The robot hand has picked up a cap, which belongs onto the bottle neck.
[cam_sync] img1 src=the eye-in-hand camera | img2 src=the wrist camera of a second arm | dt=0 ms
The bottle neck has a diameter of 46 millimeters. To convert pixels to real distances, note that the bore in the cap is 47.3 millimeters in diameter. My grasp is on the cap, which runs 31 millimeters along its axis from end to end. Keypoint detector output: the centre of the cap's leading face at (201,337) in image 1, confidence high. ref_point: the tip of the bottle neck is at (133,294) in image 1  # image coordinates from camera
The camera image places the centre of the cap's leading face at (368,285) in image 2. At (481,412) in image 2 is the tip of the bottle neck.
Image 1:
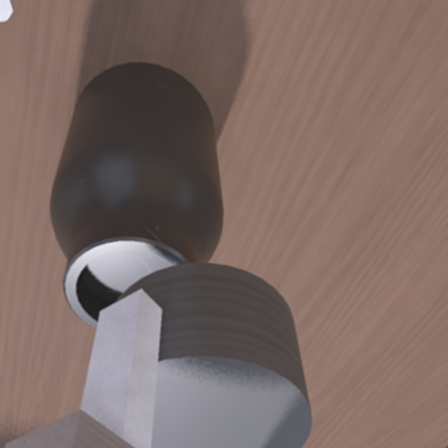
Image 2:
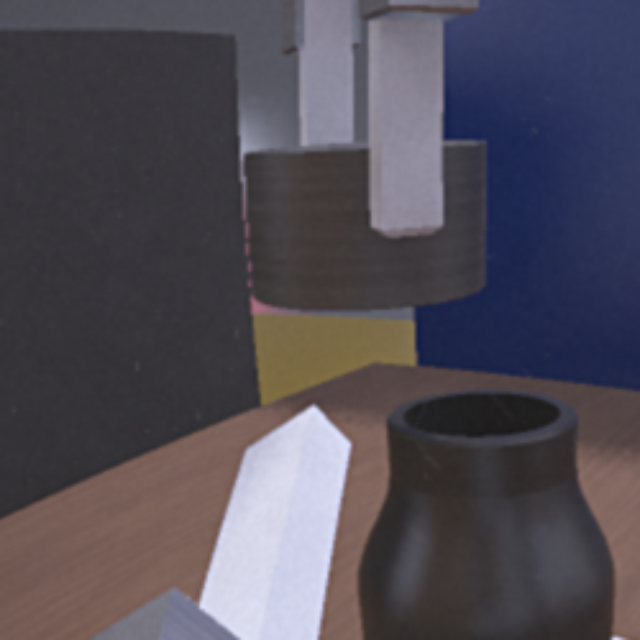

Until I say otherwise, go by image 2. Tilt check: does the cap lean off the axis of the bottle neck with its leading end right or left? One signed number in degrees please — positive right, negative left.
-1.2

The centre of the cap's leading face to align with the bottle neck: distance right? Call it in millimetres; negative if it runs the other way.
24.6

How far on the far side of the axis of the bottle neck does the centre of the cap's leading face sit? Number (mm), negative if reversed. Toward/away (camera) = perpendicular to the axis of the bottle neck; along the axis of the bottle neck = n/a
-8.4

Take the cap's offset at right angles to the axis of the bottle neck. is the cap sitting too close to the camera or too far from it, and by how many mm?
too close to the camera, 8.4 mm

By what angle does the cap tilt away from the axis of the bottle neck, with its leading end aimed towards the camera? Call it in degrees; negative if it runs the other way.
-3.4

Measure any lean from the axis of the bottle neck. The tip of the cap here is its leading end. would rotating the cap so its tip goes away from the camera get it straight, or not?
no
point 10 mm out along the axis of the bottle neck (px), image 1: (131,315)
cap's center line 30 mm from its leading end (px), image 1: (202,427)
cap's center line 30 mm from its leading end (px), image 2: (364,149)
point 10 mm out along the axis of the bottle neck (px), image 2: (480,372)
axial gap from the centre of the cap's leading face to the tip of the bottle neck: 33.0 mm
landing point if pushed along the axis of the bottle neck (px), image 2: (377,428)
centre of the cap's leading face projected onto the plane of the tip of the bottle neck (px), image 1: (197,260)

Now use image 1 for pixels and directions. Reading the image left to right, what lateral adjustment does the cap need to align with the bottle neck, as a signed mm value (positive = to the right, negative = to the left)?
-20.8 mm

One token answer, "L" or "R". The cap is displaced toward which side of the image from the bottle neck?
R
